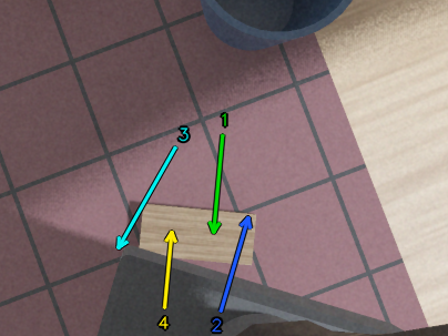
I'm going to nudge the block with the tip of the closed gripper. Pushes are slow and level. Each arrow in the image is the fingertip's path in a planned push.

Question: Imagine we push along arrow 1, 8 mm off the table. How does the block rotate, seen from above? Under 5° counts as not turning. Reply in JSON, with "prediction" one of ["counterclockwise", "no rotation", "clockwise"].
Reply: {"prediction": "clockwise"}
